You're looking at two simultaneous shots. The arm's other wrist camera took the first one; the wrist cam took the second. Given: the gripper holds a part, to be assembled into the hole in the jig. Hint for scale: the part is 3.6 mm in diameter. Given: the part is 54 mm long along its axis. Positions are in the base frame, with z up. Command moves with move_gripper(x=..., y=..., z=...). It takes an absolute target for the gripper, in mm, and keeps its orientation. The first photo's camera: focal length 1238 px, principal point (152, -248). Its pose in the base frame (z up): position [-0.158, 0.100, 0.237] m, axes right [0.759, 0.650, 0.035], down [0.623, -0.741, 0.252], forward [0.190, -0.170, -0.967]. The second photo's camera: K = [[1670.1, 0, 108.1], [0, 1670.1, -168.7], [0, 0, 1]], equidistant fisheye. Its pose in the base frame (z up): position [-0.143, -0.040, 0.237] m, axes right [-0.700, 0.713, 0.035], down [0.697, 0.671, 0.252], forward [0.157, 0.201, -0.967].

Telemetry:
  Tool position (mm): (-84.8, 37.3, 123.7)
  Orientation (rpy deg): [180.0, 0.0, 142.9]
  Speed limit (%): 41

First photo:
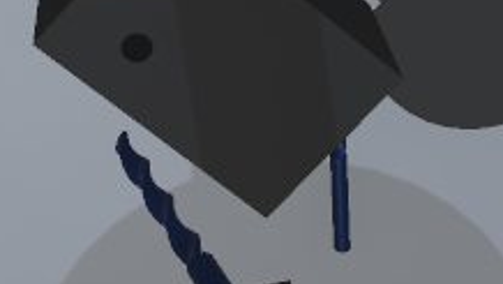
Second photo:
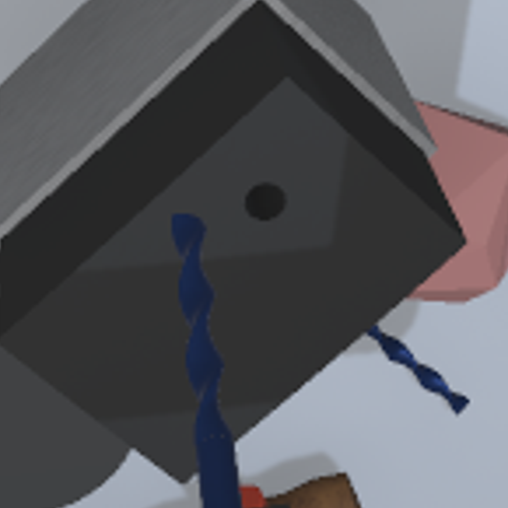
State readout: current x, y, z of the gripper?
(-84.8, 37.3, 123.7)
